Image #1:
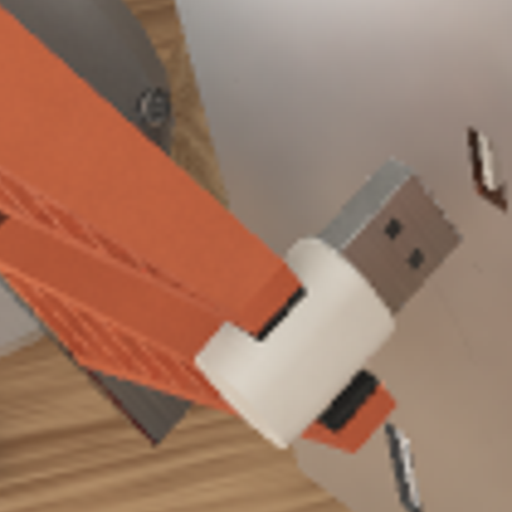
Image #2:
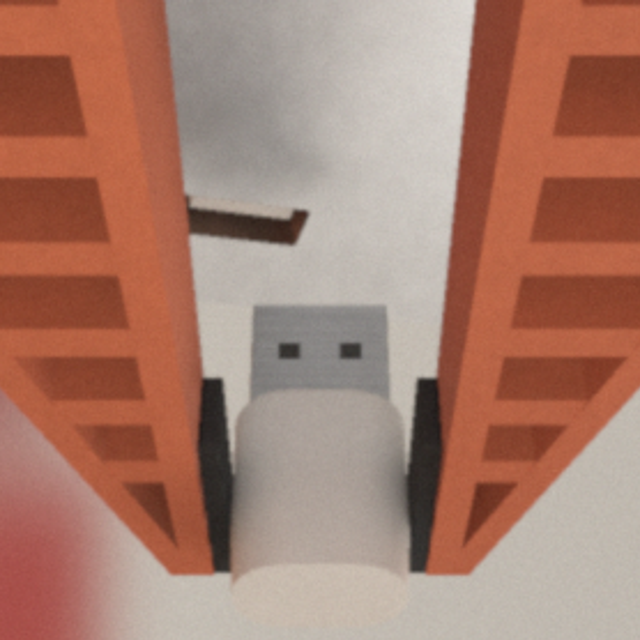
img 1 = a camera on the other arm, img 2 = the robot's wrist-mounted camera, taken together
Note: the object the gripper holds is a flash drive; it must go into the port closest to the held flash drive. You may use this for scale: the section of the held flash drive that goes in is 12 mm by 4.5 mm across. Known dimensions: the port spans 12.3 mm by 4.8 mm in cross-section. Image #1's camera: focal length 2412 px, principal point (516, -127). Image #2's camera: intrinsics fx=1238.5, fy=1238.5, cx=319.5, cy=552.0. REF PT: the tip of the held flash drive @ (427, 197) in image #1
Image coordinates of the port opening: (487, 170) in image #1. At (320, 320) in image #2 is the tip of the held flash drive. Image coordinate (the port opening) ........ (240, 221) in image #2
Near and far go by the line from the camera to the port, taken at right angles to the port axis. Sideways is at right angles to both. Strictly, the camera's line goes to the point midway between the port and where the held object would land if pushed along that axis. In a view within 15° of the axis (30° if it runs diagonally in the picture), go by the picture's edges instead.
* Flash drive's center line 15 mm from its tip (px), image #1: (332, 302)
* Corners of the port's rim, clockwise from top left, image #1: (466, 125), (499, 146), (507, 214), (476, 193)
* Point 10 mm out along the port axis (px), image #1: (426, 228)
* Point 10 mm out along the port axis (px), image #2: (256, 305)
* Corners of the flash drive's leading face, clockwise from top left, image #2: (252, 303), (387, 303), (384, 337), (255, 337)
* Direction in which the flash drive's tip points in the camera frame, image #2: [0.00, -0.85, 0.53]
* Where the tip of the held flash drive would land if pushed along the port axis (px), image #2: (302, 237)
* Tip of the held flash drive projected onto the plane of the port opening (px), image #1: (489, 138)
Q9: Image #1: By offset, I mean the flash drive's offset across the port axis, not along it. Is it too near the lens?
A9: Yes
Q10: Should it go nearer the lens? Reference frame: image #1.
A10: No
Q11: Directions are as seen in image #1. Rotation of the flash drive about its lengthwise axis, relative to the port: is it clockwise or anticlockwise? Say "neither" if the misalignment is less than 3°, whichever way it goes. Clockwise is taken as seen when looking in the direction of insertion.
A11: Anticlockwise
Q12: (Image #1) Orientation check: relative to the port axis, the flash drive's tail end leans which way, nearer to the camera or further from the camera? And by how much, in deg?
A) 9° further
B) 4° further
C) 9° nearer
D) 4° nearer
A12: A
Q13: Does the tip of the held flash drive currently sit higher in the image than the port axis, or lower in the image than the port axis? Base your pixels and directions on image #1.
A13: Higher
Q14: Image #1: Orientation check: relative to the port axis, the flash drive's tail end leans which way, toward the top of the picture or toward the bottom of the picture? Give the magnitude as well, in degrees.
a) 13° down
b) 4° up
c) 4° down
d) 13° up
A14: c
